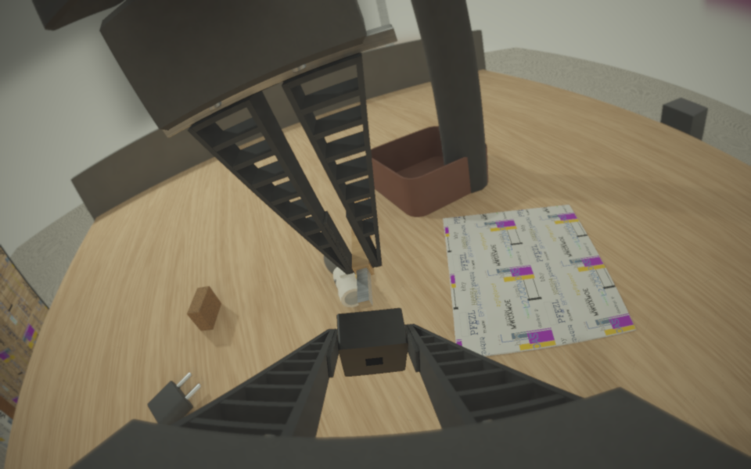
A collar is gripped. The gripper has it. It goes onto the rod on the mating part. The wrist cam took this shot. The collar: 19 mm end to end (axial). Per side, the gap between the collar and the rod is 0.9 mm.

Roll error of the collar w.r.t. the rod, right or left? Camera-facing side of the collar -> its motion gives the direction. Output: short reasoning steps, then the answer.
Across its leading end, its midline runs from (339, 330) to (400, 324)
Matched to the rod, that would run from (341, 334) to (399, 319)
So it's rolled about 17° right
Answer: Right
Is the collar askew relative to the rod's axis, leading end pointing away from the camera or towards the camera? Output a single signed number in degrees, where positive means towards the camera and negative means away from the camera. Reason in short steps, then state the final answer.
Leading end at (370, 327)
10 mm back along its center line: (372, 344)
If it were straight, that would be at (371, 345)
The difference has a component of 0.1 px towards the camera
At about 0.95 px/mm, that's 0.1 / 0.95 = 0.1 mm
Its back end leans asin(0.1 / 10) = 1° that way, so its leading end points away from the camera
Answer: -1
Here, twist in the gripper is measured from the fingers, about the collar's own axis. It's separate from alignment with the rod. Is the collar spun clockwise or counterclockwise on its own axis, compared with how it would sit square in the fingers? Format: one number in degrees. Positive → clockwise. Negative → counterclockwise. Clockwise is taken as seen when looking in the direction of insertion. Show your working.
Across its leading end, its midline runs from (339, 330) to (400, 324)
Square in the fingers, that would run from (339, 330) to (400, 324)
So it's rolled about 0°
Answer: 0
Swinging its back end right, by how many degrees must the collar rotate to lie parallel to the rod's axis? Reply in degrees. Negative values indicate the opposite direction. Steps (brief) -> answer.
Leading end at (370, 327)
10 mm back along its center line: (372, 344)
If it were straight, that would be at (371, 345)
The difference has a component of 0.9 px right
At about 2.11 px/mm, that's 0.9 / 2.11 = 0.4 mm
Its back end leans asin(0.4 / 10) = 2° that way, so its leading end points left
Answer: -2
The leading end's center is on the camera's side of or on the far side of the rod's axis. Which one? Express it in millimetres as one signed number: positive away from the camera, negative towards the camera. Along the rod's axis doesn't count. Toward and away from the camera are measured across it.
-0.5
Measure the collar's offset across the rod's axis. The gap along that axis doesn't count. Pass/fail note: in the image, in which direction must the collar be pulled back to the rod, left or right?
Left
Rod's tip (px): (365, 304)
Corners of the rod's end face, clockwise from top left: (357, 302), (369, 300), (372, 306), (361, 308)
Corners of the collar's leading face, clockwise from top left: (336, 313), (401, 306), (399, 338), (342, 344)
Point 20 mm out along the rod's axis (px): (367, 338)
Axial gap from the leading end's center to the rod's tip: 14.1 mm
